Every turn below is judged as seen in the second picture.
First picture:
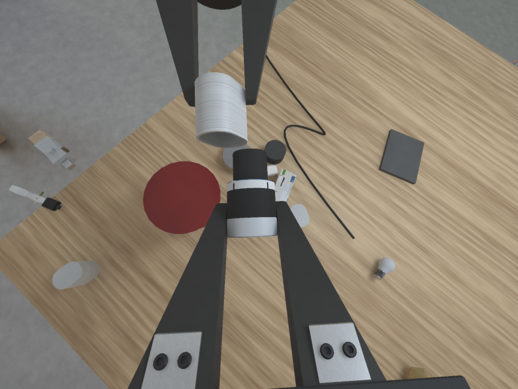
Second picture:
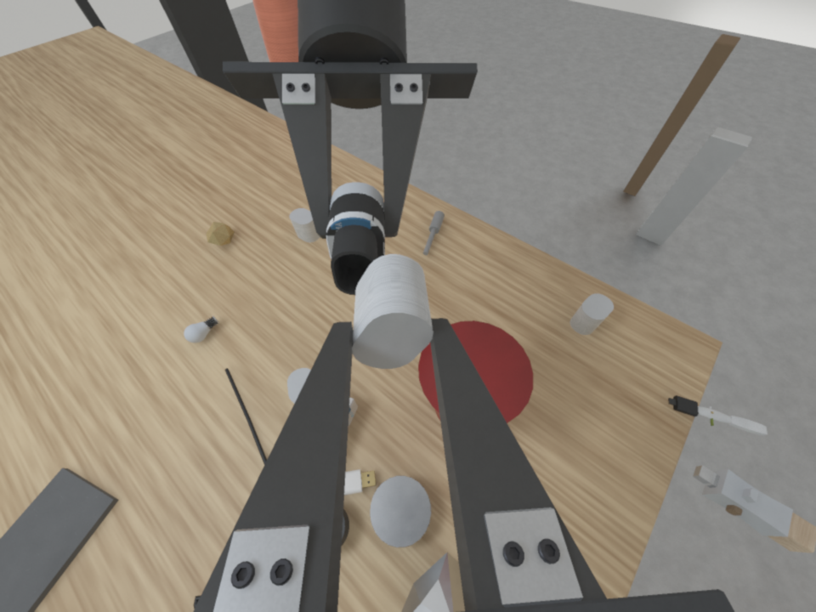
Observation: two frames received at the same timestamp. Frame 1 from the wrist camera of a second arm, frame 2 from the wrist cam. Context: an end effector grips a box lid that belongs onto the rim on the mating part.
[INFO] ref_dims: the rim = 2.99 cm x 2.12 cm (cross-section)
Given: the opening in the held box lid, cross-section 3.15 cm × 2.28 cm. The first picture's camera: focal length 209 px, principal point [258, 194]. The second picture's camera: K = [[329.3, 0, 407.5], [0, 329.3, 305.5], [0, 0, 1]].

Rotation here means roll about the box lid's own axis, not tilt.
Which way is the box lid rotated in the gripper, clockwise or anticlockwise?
clockwise
